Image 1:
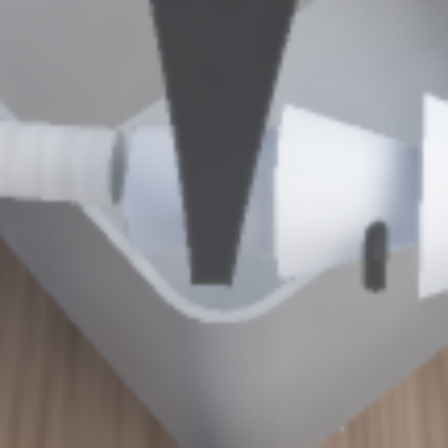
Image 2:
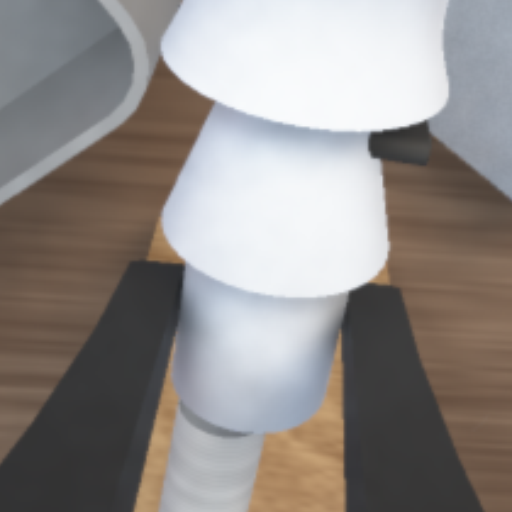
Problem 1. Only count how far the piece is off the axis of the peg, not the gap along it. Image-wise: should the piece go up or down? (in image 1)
Up
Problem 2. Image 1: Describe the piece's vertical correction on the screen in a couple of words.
Move it up
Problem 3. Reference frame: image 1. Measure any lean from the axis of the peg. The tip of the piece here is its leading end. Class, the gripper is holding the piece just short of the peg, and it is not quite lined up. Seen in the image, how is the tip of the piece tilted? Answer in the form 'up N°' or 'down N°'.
down 2°
